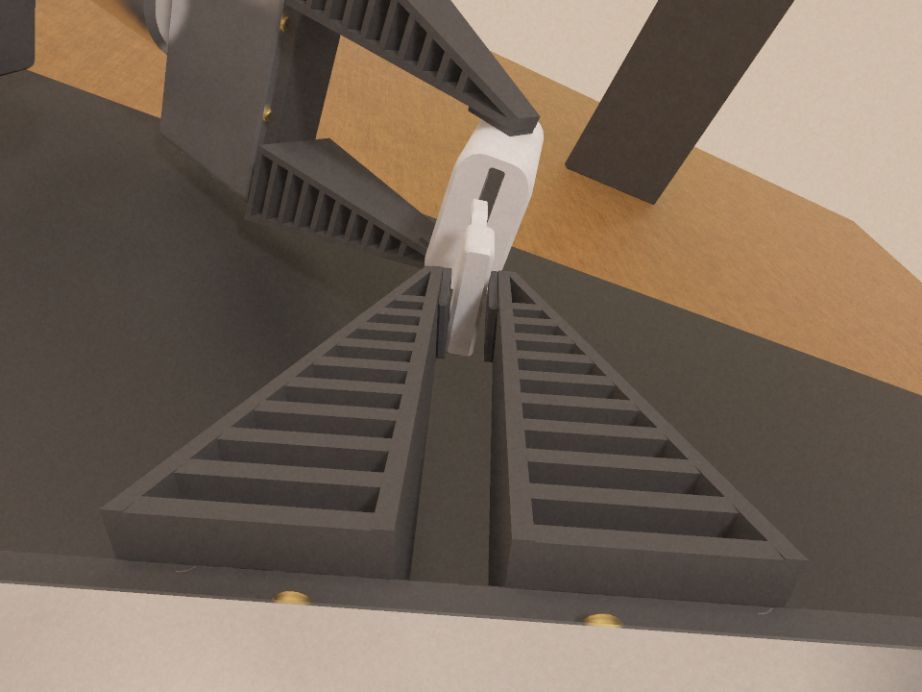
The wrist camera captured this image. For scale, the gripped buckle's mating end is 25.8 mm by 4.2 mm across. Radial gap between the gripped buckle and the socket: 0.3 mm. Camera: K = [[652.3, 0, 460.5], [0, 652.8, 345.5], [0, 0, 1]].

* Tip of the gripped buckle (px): (472, 238)
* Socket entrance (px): (483, 211)
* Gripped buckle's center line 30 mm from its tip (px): (469, 287)
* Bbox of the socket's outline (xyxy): [461, 166, 505, 252]
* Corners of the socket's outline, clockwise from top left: (490, 166), (505, 172), (476, 252), (461, 247)
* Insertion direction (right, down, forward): [0.16, -0.52, 0.84]
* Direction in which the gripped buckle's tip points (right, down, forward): [0.04, -0.54, 0.84]
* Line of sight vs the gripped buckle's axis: 24°
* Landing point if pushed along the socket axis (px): (477, 226)
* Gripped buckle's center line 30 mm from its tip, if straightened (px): (455, 283)
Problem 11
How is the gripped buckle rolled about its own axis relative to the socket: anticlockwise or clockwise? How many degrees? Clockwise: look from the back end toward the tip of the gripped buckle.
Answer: Anticlockwise, 8°
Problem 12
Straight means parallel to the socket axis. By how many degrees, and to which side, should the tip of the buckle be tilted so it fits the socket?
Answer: 7° to the right
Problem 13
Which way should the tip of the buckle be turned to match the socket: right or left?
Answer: Right
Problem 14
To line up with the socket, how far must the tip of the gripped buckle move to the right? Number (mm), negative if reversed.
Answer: 0
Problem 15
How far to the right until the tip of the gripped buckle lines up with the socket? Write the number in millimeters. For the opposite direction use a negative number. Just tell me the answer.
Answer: 0
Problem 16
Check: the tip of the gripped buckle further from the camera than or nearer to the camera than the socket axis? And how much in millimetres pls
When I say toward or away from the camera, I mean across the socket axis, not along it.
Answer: Further, 5 mm
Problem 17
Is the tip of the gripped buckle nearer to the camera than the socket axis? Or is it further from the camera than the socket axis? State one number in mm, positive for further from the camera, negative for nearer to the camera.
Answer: 5
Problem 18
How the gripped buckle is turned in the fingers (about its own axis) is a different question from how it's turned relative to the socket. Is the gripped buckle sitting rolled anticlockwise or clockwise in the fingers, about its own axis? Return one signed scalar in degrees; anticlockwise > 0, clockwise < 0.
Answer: -7
